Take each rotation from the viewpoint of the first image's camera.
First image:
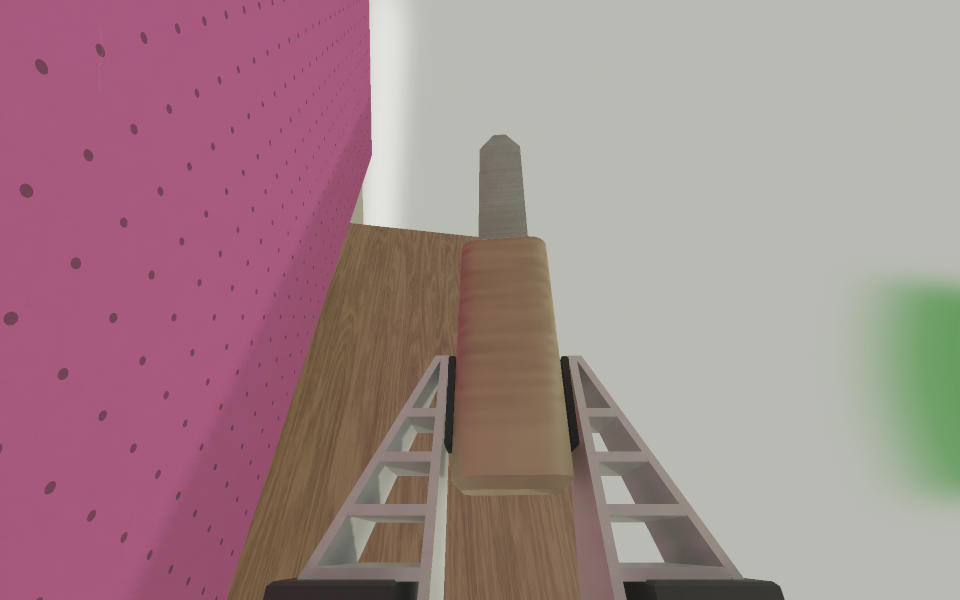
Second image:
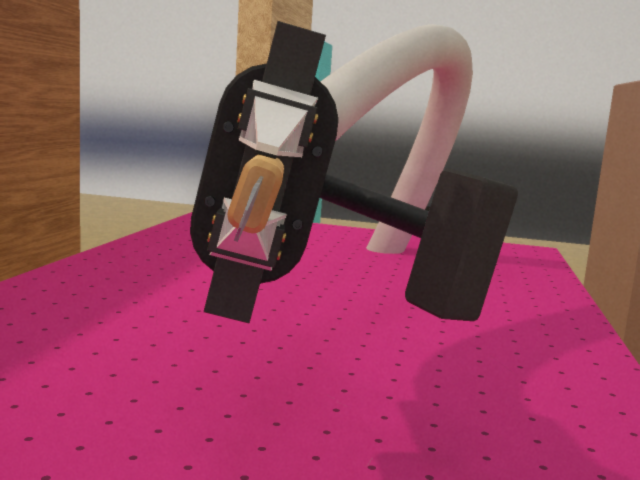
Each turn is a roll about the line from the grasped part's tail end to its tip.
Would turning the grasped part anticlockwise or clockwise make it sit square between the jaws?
clockwise

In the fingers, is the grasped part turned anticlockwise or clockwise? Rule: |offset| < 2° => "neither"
anticlockwise

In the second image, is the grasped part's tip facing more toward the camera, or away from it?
toward
